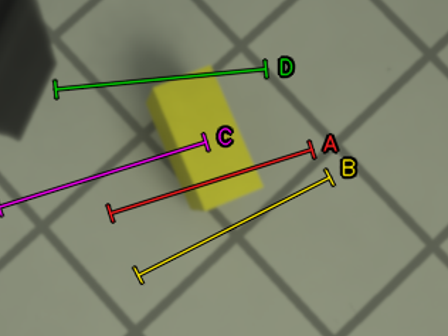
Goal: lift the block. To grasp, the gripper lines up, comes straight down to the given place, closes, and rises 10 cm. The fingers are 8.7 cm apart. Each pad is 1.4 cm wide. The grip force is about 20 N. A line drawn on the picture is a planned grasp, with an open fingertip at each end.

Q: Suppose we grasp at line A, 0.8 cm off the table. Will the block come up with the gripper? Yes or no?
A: Yes
